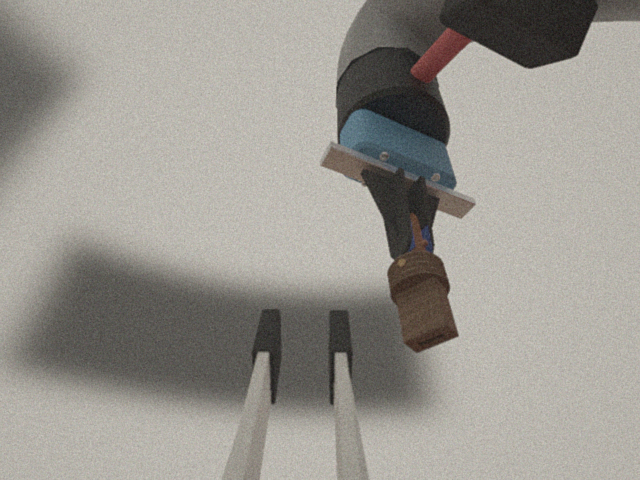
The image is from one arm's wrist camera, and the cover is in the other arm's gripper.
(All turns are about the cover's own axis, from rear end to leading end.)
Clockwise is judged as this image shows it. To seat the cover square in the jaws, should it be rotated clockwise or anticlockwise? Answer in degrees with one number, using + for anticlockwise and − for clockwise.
+25
